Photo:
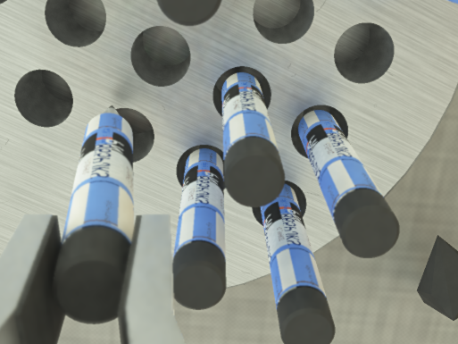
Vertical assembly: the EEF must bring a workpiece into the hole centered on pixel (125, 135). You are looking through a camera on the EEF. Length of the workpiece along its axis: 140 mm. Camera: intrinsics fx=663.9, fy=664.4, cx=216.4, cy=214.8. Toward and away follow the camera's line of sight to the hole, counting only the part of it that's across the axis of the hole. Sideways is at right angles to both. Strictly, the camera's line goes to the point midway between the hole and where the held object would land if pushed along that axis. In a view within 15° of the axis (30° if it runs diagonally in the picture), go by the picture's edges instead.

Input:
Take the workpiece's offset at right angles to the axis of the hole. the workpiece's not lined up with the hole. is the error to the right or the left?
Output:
to the left
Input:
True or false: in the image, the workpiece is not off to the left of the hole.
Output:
False
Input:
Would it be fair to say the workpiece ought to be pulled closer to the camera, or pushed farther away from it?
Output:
pushed
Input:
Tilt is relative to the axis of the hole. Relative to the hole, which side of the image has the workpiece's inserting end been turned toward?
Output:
Left
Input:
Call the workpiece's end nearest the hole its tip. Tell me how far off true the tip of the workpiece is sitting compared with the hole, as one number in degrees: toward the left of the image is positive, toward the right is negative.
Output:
6°
